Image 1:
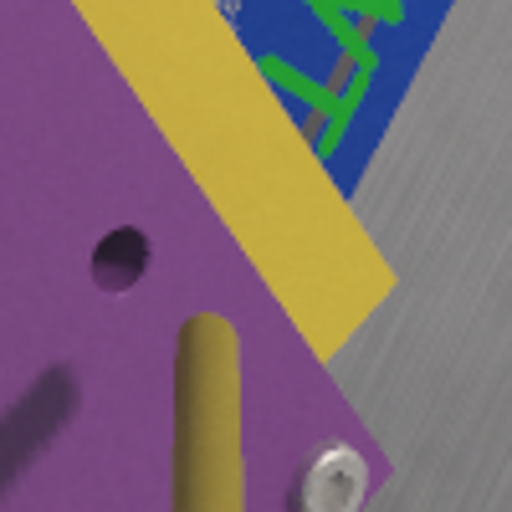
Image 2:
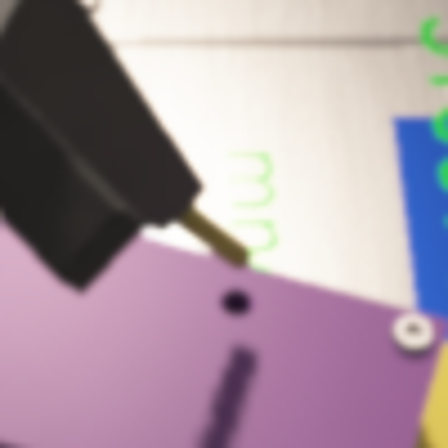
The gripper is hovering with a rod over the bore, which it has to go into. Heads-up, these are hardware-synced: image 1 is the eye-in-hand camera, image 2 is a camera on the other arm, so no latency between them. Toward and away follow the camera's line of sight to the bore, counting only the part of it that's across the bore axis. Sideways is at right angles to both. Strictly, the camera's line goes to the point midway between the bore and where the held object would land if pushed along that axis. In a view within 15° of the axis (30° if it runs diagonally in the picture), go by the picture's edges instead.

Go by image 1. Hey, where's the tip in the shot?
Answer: (207, 344)
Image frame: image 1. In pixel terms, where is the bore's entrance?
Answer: (120, 262)
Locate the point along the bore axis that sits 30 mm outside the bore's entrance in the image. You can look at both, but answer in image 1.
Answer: (329, 465)
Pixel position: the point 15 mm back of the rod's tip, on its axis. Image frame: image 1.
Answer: (207, 470)
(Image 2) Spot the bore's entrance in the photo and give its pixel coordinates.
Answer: (236, 302)
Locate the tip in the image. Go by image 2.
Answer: (240, 255)
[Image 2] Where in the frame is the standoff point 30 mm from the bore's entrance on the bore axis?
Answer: (251, 202)
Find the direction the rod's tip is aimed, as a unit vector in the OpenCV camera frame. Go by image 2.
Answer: [0.44, 0.21, 0.87]
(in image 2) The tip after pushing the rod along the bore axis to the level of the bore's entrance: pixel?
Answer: (233, 301)
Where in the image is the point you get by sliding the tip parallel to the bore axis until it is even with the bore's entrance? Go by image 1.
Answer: (117, 256)
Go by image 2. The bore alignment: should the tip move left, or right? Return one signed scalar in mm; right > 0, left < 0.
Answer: 0.6
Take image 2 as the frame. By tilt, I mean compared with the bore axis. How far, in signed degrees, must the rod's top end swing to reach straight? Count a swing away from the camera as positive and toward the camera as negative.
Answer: +23.5°
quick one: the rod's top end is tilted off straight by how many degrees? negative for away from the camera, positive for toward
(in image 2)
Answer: +23.5°
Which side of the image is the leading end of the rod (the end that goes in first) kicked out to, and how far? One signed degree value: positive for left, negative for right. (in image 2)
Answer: -20.2°
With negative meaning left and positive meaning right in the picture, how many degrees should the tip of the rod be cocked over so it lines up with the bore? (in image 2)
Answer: -20.2°
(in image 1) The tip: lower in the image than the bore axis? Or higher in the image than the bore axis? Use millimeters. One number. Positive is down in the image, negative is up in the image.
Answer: -0.1
